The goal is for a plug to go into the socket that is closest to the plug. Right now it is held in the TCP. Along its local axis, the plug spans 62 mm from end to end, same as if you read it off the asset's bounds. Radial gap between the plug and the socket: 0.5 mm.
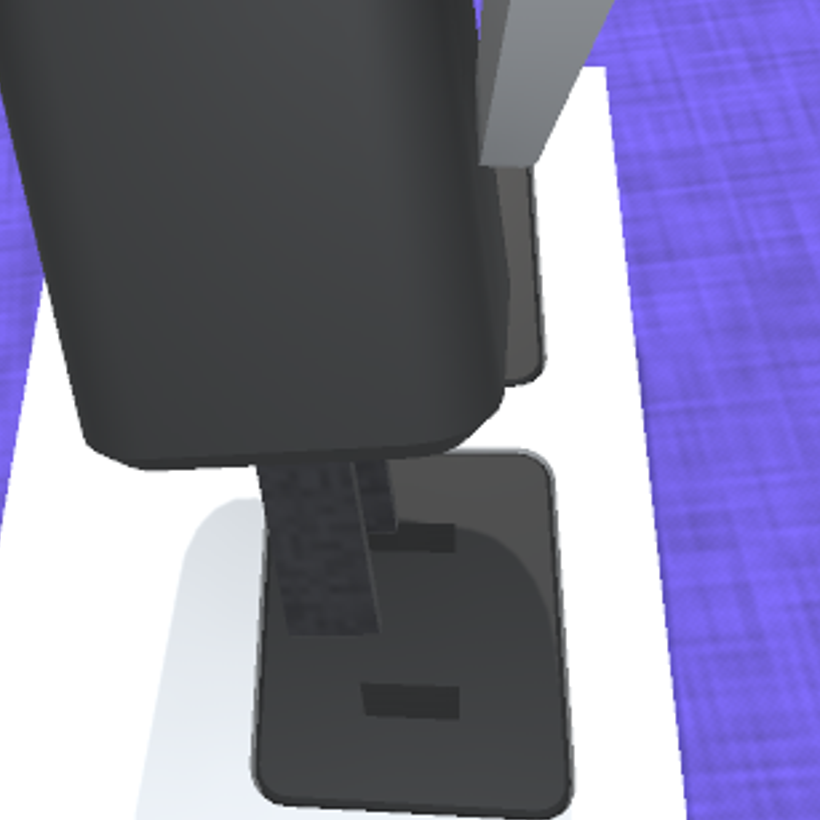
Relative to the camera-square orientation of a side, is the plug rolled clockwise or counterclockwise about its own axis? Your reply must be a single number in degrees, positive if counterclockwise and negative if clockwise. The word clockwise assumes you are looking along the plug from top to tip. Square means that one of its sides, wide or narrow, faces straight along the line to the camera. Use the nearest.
-13
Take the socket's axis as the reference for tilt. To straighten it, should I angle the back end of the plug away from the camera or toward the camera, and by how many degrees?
Toward the camera, 35 degrees
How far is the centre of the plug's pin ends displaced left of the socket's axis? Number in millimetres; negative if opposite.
4
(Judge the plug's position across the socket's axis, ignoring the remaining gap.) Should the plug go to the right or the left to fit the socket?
It should go to the right.
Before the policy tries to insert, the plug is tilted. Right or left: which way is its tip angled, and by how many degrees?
Right, 2 degrees
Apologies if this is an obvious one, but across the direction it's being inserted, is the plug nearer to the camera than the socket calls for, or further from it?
further
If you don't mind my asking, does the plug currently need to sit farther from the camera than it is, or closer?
closer
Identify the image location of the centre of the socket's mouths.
(408, 616)
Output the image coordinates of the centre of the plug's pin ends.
(347, 579)
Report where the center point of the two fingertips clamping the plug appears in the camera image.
(220, 131)
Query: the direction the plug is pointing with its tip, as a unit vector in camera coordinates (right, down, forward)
[0.19, 0.93, 0.31]
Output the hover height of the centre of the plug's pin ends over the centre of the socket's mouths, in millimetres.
5 mm
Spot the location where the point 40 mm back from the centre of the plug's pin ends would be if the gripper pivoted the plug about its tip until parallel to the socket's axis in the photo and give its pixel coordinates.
(294, 280)
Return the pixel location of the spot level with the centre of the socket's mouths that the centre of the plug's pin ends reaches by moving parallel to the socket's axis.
(352, 606)
